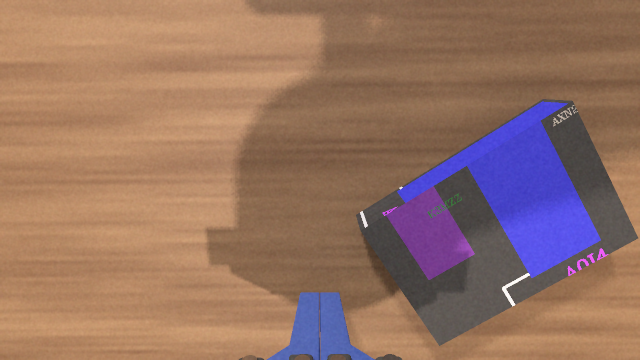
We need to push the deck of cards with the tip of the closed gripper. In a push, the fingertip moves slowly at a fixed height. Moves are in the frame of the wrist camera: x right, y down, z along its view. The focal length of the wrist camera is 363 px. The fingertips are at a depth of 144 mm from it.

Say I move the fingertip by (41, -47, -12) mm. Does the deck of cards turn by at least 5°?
Yes.

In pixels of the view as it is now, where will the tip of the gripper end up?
(431, 189)
